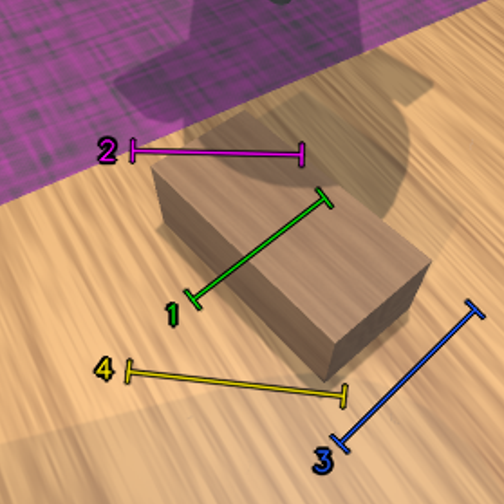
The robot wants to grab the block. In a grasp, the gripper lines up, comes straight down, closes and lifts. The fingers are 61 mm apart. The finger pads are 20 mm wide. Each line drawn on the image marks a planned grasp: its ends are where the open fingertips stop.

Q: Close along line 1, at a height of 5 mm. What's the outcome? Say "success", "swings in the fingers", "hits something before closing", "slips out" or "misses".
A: success
